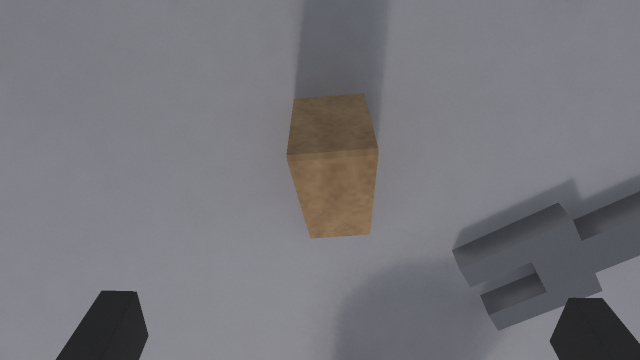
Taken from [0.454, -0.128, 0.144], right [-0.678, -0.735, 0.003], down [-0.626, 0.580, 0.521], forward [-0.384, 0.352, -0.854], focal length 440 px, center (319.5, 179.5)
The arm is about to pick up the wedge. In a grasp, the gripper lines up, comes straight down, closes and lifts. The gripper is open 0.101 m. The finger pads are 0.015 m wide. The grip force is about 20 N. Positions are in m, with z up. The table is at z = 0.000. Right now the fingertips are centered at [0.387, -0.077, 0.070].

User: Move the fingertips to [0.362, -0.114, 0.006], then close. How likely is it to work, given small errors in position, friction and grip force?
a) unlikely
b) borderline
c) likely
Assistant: a
